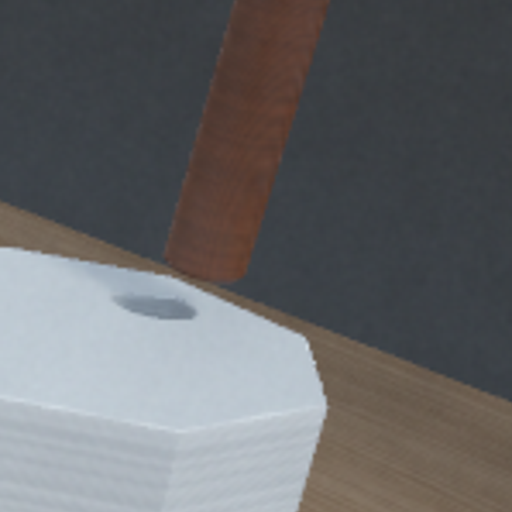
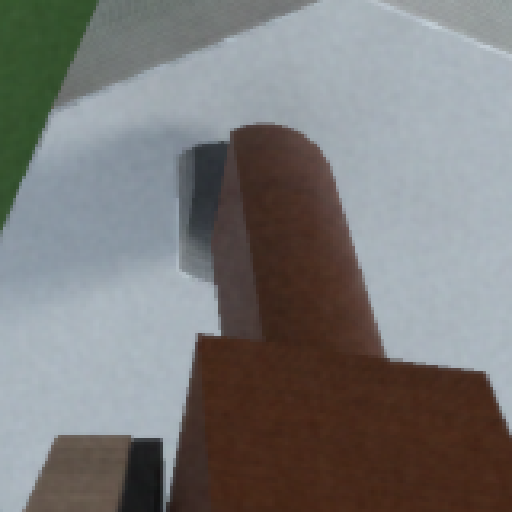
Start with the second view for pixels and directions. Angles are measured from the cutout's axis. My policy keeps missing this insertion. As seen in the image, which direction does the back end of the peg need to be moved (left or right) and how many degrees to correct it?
Left, 5.1 degrees

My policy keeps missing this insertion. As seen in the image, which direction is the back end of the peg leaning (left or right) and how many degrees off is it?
Right, 5.1 degrees

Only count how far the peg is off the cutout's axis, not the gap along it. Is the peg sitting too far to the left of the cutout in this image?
No

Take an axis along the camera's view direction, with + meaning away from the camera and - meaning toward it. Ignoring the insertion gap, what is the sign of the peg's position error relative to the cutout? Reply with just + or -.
-

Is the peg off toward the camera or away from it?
toward

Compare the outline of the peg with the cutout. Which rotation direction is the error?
Clockwise

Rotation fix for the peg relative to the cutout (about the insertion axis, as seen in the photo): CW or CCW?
CCW
